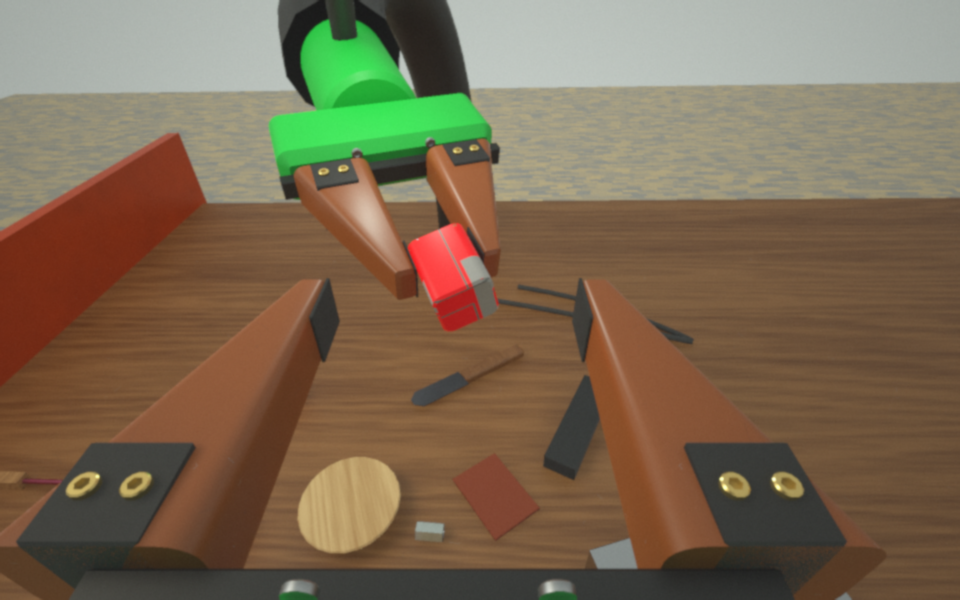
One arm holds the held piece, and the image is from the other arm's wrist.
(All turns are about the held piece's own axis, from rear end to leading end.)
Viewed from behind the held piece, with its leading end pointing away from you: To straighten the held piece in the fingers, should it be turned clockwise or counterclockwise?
Counterclockwise
